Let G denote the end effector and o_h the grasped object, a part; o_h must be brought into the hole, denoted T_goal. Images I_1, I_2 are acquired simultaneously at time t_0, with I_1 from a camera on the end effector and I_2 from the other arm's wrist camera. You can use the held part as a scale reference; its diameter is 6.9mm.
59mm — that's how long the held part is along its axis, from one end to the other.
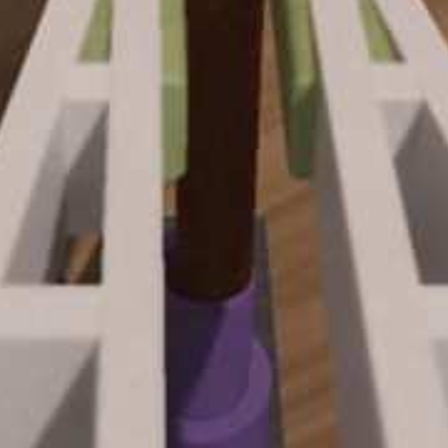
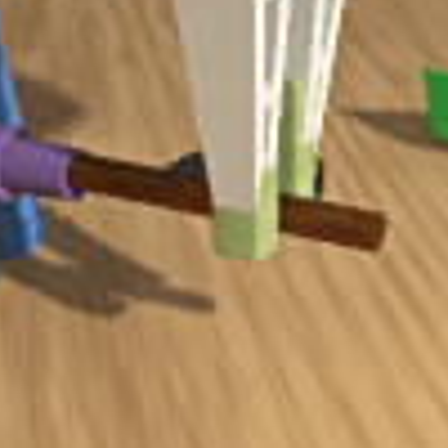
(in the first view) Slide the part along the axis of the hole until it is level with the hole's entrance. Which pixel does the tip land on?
[213, 282]
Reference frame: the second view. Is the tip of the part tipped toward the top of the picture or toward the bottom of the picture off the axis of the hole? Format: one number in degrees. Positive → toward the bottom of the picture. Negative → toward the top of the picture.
-2
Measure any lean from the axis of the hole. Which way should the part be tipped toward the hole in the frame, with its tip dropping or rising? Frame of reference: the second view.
dropping
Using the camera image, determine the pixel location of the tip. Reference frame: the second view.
[80, 171]
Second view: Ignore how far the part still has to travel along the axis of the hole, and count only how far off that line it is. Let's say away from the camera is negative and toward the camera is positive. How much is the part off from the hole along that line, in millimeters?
+1.7 mm
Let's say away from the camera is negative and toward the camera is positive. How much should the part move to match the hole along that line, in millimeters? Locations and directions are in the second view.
-1.7 mm
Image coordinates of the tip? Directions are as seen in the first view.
[214, 269]
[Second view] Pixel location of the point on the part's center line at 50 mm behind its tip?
[328, 222]
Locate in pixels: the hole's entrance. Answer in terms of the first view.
[200, 269]
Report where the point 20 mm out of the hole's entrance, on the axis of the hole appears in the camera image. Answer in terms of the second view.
[170, 191]
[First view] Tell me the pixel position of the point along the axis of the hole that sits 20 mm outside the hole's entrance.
[204, 105]
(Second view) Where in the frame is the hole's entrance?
[77, 175]
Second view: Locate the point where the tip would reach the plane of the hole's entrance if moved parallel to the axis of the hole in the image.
[72, 169]
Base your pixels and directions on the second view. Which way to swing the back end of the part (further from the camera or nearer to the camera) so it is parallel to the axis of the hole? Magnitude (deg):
nearer, 1 deg
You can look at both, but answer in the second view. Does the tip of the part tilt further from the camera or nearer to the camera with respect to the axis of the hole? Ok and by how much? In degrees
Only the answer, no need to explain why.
nearer, 1 deg
